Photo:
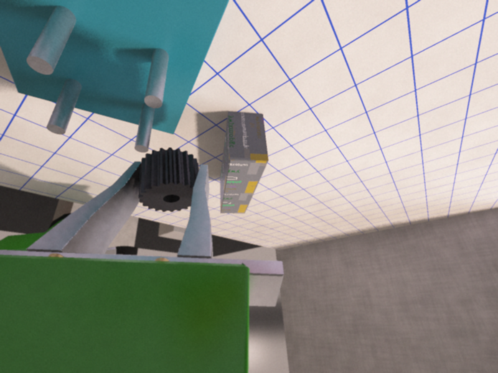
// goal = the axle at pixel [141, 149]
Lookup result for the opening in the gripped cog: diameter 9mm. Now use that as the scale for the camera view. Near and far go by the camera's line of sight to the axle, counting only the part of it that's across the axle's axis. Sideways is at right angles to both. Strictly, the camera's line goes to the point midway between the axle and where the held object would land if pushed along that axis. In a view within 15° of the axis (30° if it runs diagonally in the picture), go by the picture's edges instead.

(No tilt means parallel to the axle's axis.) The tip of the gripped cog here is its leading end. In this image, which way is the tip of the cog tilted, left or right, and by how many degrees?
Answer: Left, 5 degrees
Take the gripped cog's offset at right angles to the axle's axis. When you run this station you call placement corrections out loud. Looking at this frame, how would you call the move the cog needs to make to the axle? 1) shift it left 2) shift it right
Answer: 1
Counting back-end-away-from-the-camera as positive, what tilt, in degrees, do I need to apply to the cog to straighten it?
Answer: 7 degrees
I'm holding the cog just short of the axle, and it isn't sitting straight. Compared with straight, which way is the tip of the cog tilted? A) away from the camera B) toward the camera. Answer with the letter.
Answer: A
